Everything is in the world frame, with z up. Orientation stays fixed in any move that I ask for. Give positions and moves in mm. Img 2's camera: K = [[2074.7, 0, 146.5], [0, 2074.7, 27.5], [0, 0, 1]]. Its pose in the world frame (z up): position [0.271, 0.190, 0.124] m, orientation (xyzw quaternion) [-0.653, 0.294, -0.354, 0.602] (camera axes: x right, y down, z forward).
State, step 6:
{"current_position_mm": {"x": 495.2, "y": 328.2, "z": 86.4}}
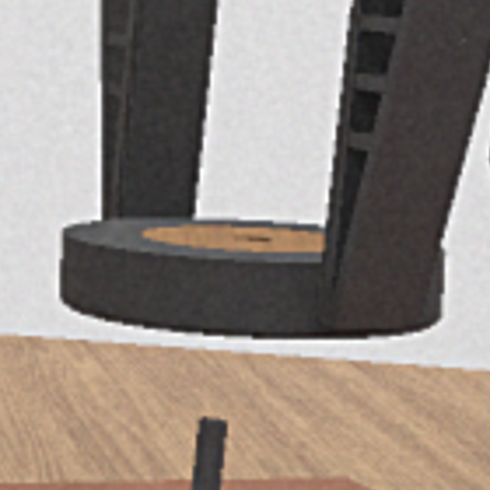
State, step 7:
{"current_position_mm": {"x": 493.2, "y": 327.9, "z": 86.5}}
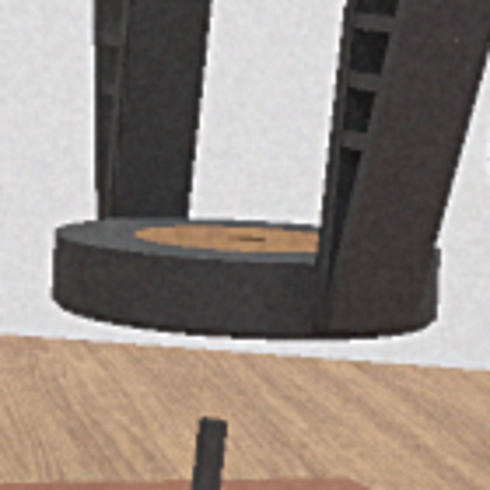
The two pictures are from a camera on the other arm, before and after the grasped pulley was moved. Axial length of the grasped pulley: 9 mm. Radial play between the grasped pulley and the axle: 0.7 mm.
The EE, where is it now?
{"x": 493.2, "y": 327.9, "z": 86.5}
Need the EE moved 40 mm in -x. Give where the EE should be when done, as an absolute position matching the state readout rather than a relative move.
{"x": 453.2, "y": 327.9, "z": 86.5}
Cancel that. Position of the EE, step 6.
{"x": 495.2, "y": 328.2, "z": 86.4}
